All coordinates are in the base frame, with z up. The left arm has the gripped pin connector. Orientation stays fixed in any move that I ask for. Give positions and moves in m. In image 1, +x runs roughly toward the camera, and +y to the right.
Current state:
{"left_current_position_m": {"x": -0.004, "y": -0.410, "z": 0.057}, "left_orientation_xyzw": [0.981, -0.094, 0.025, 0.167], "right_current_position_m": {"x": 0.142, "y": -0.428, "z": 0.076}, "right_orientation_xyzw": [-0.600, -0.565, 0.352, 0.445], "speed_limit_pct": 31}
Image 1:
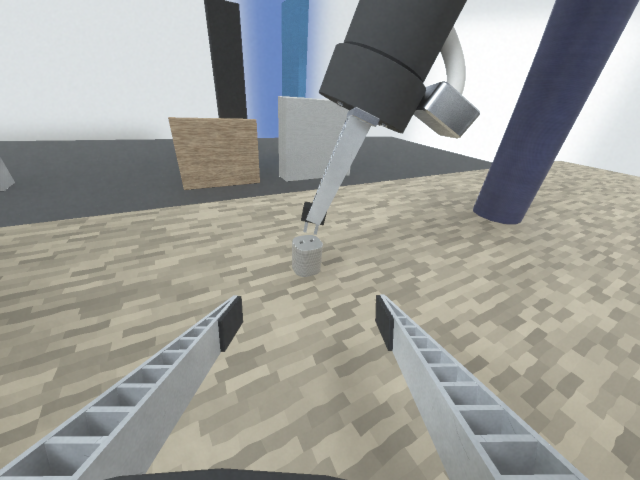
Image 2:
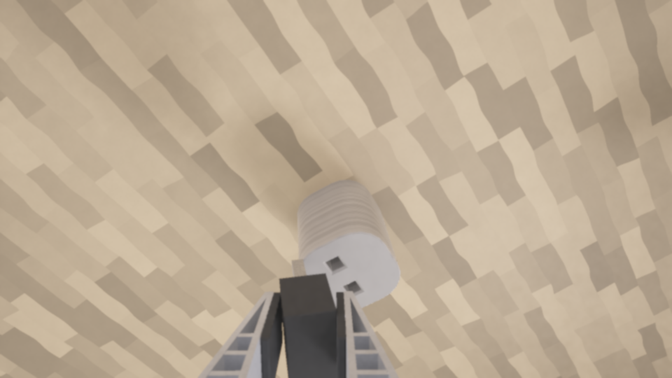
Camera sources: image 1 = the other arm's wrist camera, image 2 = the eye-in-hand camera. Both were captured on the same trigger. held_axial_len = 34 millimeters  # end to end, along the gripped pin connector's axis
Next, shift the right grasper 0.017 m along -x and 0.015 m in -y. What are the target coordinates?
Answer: {"x": 0.125, "y": -0.443, "z": 0.076}
